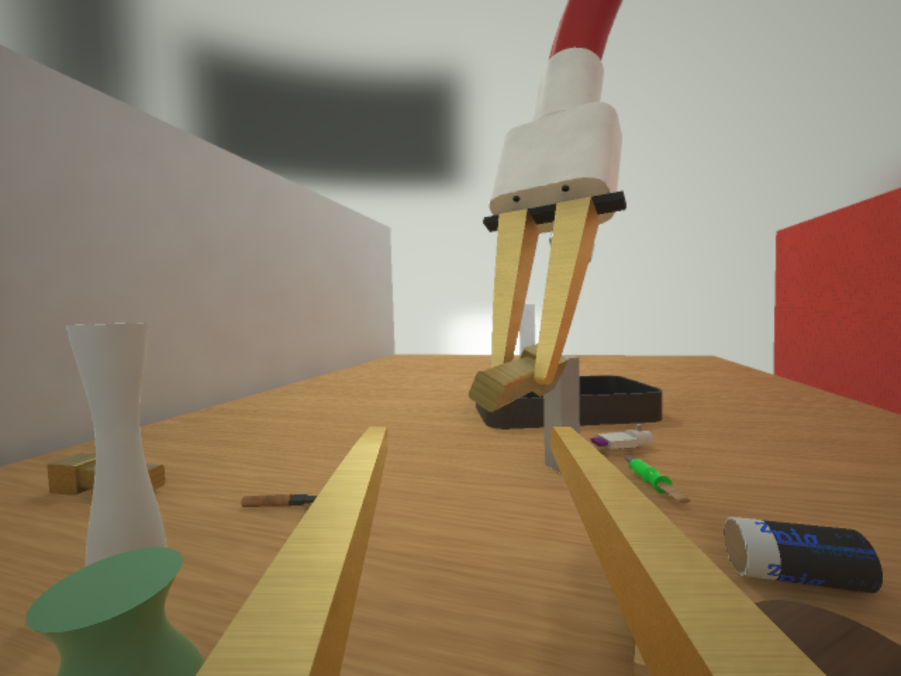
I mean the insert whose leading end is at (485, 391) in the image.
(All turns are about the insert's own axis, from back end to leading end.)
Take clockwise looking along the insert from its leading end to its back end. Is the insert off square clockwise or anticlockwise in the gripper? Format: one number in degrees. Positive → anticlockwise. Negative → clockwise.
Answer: -27
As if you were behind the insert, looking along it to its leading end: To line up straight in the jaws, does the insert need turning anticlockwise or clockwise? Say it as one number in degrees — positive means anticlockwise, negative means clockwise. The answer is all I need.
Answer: -27
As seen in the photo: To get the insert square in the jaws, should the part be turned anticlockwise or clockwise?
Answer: anticlockwise
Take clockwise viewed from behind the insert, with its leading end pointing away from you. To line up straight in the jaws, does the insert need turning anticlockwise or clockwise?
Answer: clockwise
